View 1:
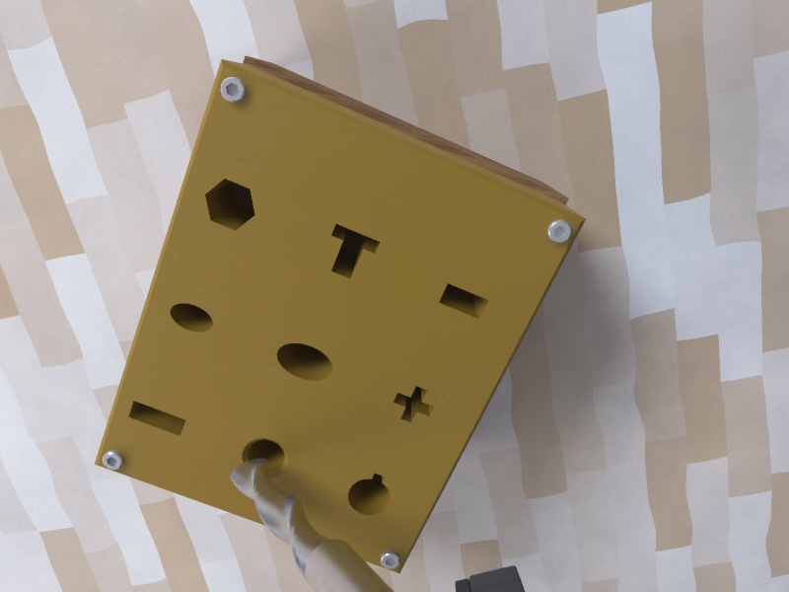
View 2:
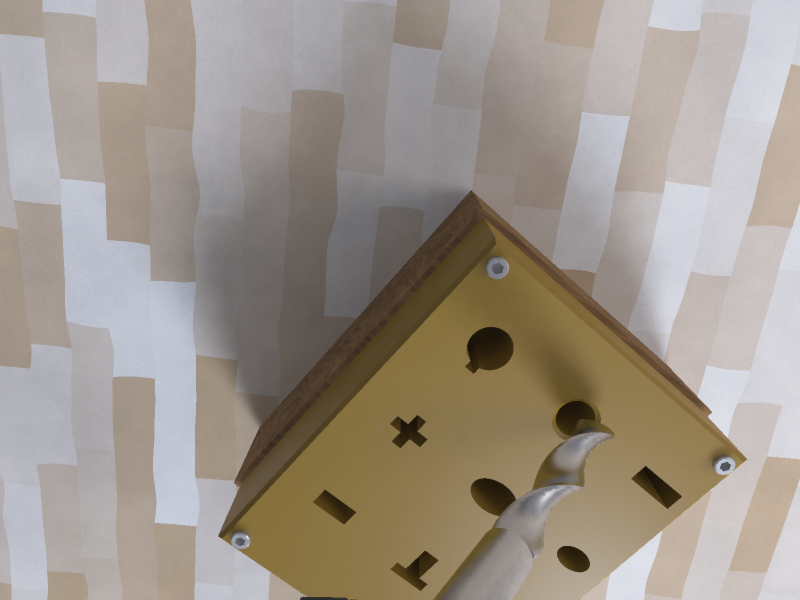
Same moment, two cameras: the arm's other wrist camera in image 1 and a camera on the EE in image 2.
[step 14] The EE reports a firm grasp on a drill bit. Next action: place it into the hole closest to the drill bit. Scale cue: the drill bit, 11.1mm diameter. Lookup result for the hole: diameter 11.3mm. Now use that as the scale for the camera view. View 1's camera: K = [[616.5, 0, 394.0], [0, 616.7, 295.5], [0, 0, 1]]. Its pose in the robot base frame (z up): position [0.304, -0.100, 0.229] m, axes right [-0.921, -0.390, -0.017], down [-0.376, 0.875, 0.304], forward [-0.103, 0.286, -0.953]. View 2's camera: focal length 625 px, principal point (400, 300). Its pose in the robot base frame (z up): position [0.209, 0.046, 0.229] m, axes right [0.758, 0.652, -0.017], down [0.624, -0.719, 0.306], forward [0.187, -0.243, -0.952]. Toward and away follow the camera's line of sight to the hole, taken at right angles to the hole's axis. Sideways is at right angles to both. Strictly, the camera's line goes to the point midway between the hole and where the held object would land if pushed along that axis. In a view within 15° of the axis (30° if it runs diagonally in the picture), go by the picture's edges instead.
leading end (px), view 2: (595, 429)

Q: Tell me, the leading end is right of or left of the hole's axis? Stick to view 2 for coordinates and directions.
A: right

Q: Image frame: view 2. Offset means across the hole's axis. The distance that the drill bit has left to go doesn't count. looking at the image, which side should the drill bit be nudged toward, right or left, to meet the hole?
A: left
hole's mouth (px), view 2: (576, 420)
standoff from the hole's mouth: 4 mm
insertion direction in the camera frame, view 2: [0.02, -0.31, 0.95]
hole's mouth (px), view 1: (265, 458)
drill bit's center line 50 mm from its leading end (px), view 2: (524, 528)
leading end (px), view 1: (248, 469)
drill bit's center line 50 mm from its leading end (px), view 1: (313, 545)

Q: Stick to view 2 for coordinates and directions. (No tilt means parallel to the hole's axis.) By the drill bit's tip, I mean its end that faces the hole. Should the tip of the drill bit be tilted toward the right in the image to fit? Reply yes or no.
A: no

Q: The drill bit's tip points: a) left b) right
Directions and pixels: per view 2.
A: b
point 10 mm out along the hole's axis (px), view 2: (585, 438)
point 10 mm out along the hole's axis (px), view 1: (257, 478)
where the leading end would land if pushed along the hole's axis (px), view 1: (251, 461)
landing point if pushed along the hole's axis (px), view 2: (590, 421)

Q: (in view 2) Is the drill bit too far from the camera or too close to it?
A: Too far from the camera, by 2 mm.
